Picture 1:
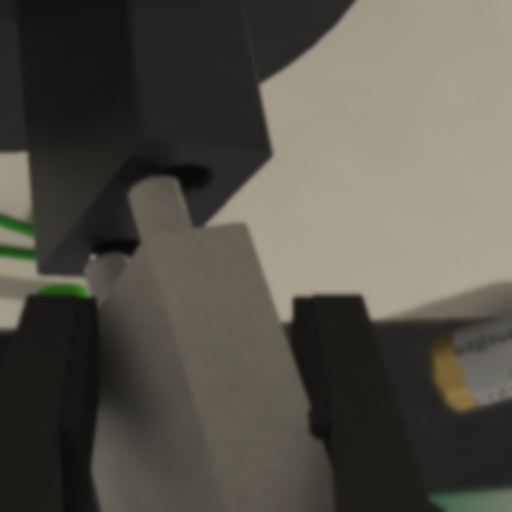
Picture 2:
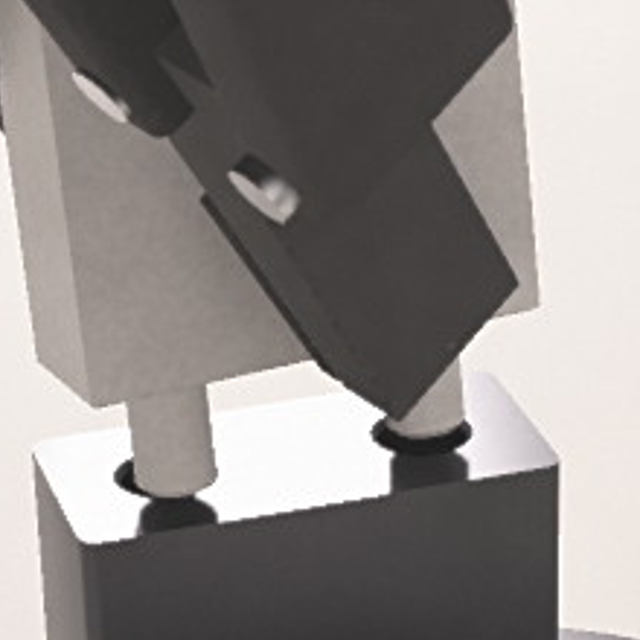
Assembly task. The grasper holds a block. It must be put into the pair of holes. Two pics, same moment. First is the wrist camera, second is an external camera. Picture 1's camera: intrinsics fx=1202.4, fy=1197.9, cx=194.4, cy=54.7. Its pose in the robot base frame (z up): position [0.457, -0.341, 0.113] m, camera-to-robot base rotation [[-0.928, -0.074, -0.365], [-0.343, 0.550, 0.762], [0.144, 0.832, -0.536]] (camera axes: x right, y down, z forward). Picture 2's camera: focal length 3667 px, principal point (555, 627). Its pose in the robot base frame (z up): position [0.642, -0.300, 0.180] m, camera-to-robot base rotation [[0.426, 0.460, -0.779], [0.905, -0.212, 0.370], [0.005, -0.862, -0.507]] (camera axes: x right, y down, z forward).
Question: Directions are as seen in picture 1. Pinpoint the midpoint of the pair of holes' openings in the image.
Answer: (147, 217)
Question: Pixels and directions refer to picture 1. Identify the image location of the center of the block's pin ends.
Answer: (127, 225)
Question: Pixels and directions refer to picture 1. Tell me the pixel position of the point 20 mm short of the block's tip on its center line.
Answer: (171, 375)
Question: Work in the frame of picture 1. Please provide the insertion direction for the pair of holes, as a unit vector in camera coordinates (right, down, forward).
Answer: [-0.14, -0.83, 0.54]
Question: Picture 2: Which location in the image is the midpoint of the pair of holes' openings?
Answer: (295, 453)
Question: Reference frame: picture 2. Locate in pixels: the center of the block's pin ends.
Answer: (303, 455)
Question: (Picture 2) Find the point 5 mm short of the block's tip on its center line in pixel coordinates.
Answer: (296, 394)
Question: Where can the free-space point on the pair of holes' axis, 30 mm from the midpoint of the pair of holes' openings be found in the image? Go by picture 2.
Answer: (282, 92)
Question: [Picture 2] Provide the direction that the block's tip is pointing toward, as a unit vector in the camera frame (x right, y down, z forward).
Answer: [0.08, 0.92, 0.39]
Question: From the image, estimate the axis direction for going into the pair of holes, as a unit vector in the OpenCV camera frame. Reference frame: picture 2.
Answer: [0.00, 0.86, 0.51]
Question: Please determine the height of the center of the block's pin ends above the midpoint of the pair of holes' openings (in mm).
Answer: 1.4 mm
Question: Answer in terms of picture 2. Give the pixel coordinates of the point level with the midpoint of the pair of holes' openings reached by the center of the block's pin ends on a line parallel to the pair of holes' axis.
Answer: (304, 471)
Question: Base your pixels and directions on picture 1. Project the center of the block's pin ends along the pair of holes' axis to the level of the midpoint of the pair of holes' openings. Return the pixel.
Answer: (126, 215)
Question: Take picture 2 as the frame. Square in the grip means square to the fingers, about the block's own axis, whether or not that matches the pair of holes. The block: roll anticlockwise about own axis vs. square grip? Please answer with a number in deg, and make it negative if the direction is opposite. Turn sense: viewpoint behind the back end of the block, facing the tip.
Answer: -20
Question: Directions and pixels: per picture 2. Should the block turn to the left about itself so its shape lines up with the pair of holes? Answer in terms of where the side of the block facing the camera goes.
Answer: Yes
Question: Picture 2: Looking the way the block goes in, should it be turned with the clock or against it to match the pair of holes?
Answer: With it
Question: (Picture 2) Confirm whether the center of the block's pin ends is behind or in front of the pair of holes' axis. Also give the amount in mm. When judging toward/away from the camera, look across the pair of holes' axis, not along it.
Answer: In front, 3.0 mm
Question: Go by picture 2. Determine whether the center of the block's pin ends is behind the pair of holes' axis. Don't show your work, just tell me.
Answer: No
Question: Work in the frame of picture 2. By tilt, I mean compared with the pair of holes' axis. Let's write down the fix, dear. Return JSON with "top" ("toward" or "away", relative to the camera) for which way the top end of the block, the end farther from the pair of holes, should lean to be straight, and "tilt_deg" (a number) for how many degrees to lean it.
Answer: {"top": "toward", "tilt_deg": 7}
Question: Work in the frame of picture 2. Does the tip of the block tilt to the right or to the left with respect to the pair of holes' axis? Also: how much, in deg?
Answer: Right, 4°
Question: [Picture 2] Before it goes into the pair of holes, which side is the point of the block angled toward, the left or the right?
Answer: It's angled toward the right.
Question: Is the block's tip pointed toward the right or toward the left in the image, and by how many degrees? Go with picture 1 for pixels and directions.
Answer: Toward the left, 8°
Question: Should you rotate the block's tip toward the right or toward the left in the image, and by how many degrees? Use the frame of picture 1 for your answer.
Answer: Toward the right, 8°
